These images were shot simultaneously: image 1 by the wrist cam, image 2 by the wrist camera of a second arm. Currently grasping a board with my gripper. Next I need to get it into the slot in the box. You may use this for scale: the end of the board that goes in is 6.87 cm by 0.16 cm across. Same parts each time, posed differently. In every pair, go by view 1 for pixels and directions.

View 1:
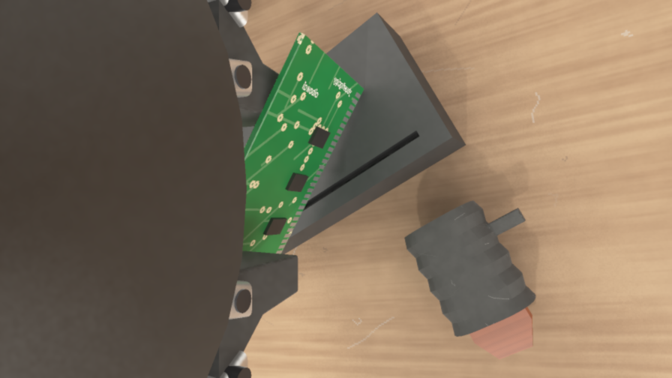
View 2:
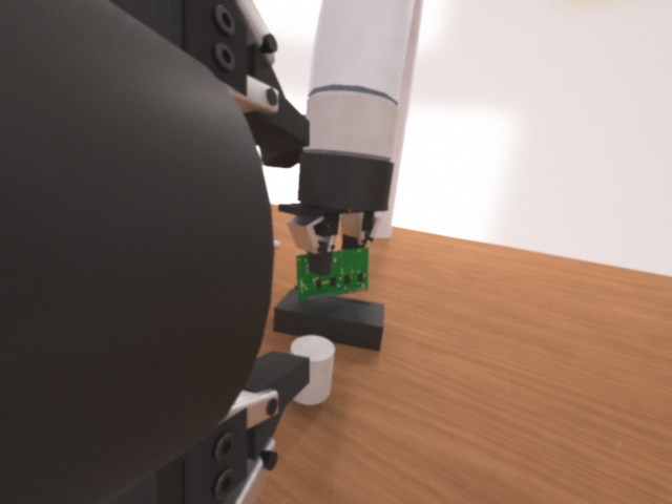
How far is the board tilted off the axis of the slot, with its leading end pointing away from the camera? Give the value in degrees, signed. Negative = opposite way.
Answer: 6
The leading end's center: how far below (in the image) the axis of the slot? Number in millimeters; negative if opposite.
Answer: -1.4
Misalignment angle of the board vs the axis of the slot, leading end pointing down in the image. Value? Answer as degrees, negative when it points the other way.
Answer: 3
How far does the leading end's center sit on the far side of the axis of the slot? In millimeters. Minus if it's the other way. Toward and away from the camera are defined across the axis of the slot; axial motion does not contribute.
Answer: 2.9
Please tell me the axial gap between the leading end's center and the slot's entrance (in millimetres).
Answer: 3.8 mm

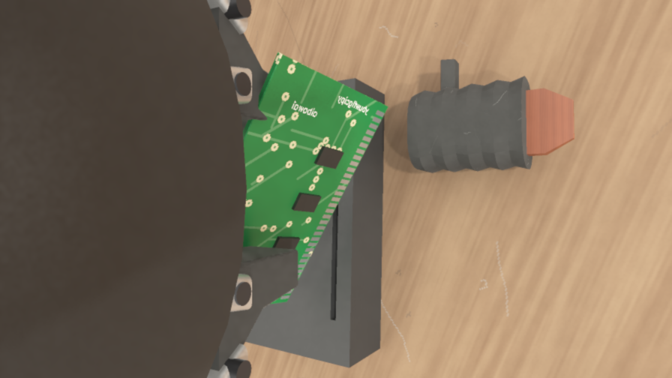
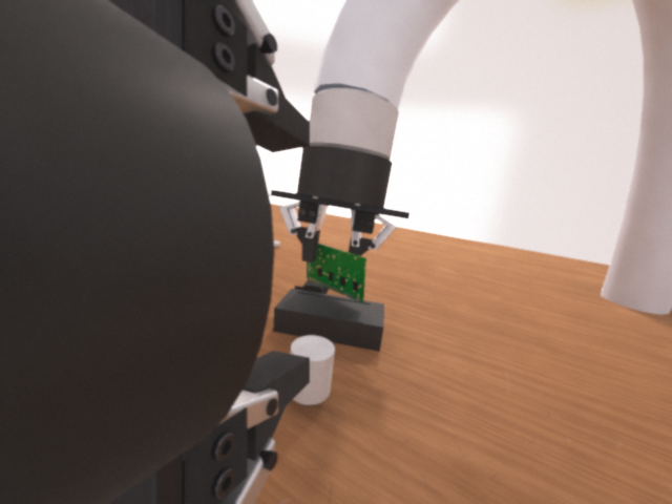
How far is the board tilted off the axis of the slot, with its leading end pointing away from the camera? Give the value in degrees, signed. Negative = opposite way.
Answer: -7
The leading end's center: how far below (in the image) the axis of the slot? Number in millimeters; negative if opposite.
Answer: -0.6
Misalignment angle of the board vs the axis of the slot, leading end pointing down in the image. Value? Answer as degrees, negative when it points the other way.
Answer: 4
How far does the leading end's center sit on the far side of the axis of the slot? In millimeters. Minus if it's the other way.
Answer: -3.1
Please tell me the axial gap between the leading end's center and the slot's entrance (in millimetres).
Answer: 6.4 mm

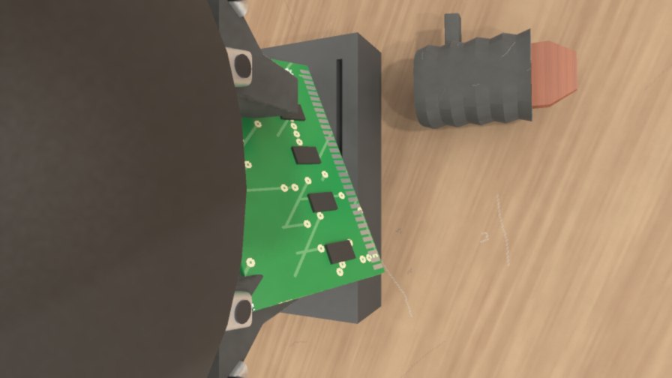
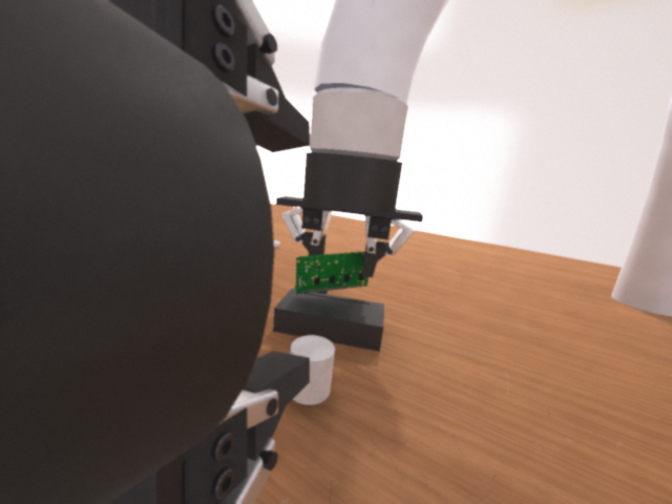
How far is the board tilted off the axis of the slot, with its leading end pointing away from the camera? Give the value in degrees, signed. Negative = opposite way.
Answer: -20
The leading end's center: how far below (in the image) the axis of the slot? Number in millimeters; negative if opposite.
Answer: -2.0
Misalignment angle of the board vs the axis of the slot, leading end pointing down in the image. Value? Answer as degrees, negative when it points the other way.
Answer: -6
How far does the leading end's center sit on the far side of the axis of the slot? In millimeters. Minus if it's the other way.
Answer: -3.7
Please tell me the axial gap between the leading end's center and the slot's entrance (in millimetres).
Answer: 6.5 mm

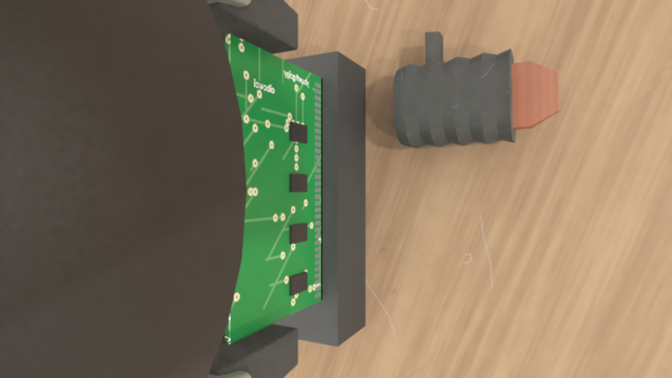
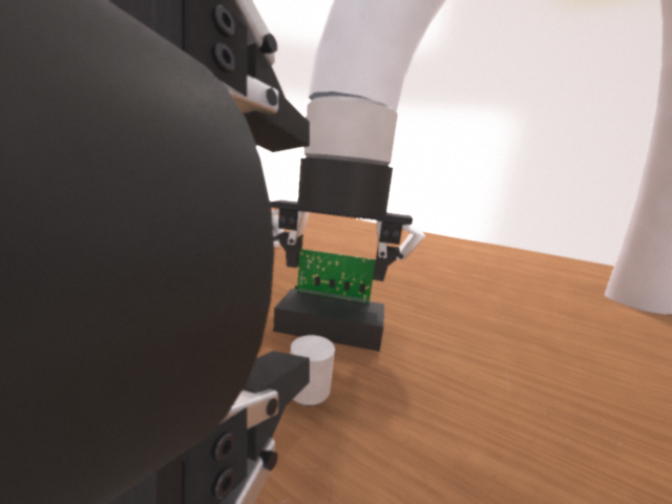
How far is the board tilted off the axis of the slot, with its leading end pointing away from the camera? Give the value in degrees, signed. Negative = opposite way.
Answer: 0
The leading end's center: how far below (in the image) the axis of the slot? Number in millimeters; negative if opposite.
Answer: 0.0
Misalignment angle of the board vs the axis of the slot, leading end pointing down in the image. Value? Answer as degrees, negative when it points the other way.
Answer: 0
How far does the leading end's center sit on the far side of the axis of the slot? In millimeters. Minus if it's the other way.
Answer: 0.0
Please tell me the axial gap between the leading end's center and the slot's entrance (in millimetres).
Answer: 0.6 mm

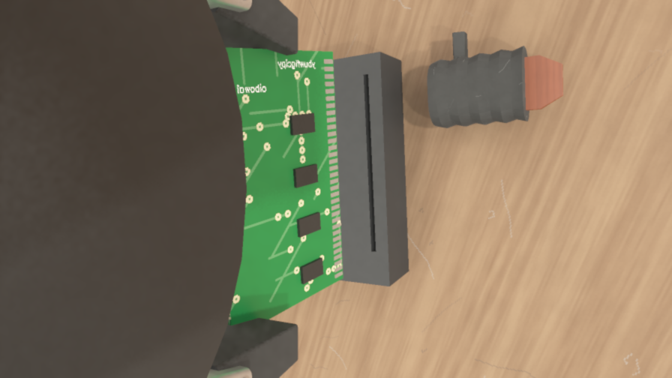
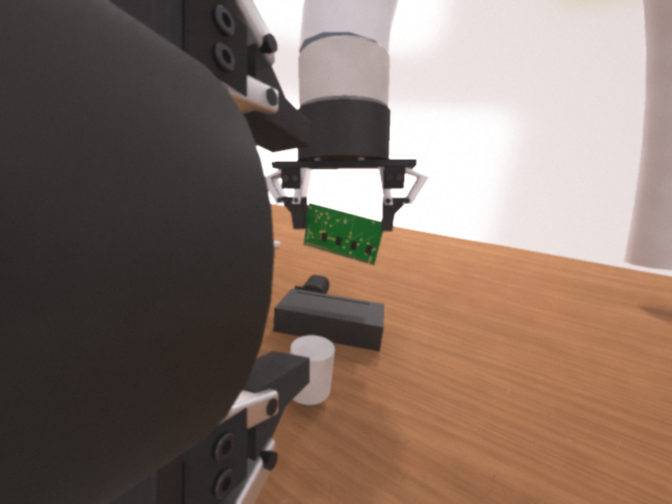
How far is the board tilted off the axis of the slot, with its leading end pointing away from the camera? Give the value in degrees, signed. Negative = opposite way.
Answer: -13
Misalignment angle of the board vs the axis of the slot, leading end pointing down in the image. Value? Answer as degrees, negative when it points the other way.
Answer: -5
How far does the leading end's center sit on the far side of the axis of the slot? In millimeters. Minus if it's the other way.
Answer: -7.8
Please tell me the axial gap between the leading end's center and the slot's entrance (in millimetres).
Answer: 40.0 mm

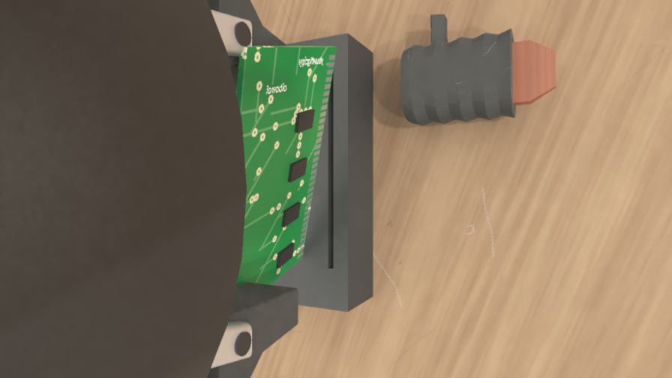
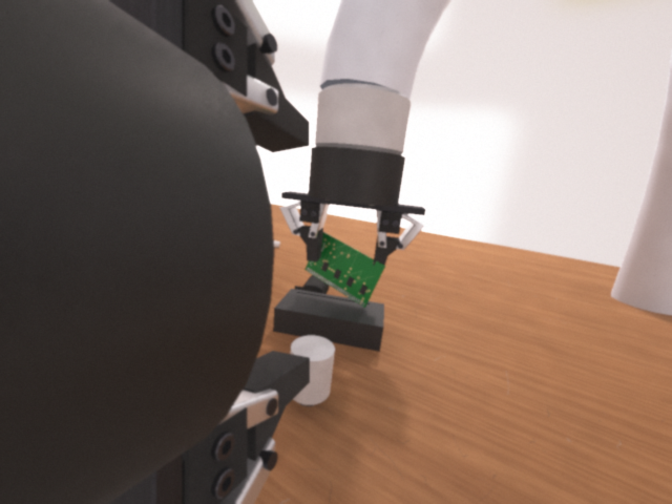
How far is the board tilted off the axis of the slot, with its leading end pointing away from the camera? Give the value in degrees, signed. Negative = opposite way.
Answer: 3
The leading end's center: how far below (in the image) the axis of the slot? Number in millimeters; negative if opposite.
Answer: 0.0
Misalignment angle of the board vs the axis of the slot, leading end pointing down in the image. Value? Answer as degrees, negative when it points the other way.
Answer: -17
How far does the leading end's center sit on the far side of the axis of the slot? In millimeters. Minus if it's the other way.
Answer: -0.1
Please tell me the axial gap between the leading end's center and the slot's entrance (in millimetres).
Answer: 10.1 mm
